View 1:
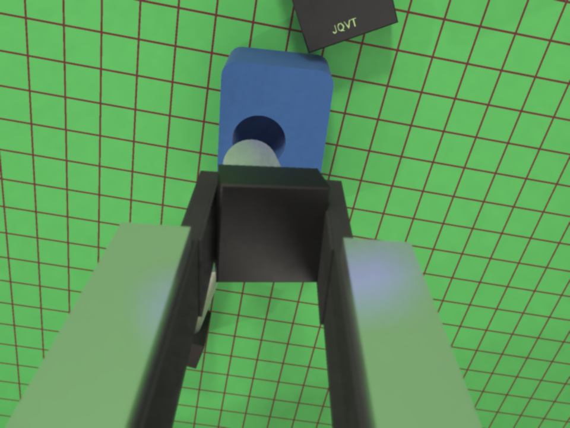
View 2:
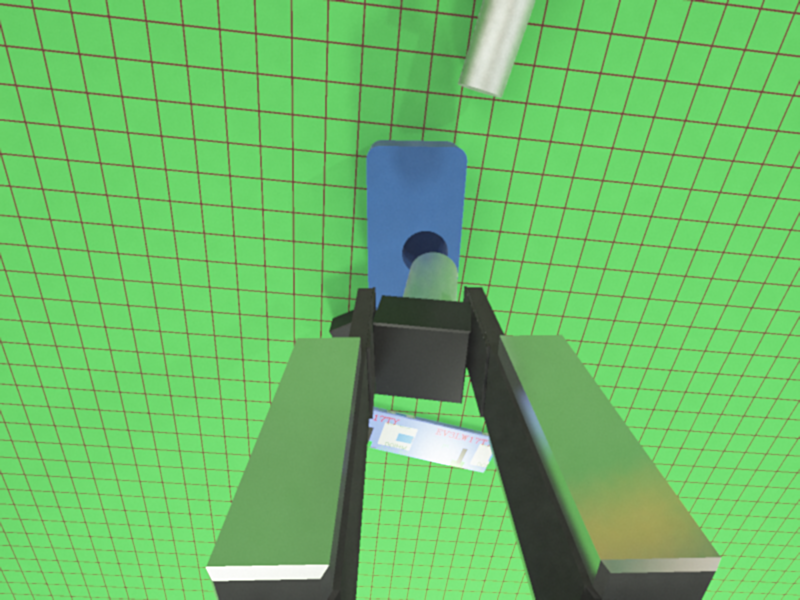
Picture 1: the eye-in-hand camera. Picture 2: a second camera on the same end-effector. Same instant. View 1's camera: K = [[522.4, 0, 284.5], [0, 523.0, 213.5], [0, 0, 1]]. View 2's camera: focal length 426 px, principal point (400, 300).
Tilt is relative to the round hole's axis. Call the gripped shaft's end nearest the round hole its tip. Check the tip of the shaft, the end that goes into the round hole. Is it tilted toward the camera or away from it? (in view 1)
Away from it
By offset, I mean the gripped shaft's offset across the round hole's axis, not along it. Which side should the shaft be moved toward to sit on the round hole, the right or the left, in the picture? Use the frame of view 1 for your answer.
right
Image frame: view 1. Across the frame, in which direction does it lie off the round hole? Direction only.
left
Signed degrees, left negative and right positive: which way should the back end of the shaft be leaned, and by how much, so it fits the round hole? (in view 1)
-8.4°
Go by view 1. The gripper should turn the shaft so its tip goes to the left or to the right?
So the tip goes to the right.
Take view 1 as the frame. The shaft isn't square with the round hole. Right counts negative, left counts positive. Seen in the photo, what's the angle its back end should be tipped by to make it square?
8.4°
